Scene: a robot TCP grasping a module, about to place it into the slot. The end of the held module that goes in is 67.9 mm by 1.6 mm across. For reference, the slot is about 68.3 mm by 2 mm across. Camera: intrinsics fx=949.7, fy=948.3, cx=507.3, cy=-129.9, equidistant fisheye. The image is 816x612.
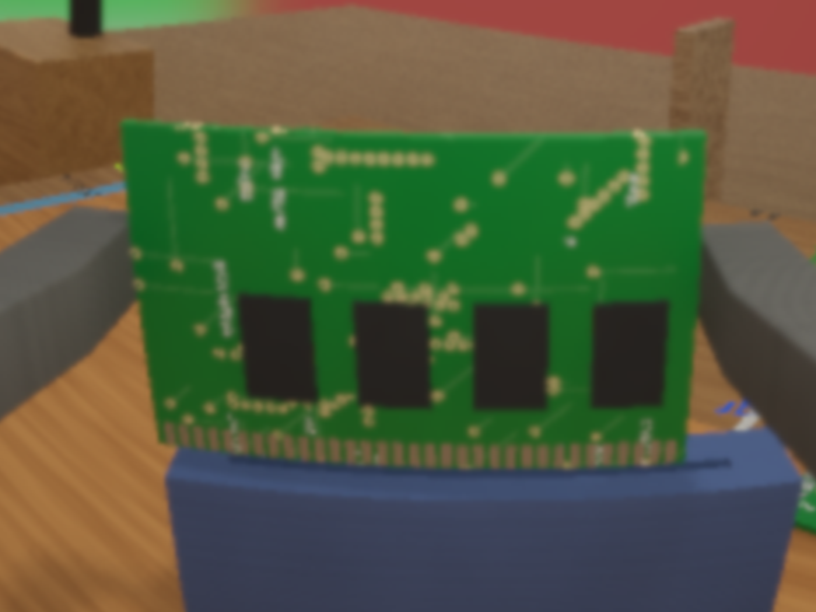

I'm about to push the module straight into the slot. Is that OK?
No. Swing the module's top 2.4° right, pivoting on its bottom. Turn it 3.5° counterclockwise, as seen from its top. Shift the module 8.7 mm right and 5.2 mm away from the camera. Then slide it straight in.
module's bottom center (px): (416, 464)
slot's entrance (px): (482, 473)
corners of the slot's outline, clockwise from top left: (236, 454), (722, 459), (726, 466), (233, 462)
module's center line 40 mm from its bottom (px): (405, 179)
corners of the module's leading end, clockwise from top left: (171, 440), (672, 457), (674, 464), (168, 446)
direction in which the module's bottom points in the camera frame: [0.00, 1.00, 0.00]
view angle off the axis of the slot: 53.6°
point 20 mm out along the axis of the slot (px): (487, 350)
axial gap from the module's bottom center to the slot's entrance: 4.9 mm
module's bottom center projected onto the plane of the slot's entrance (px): (415, 493)
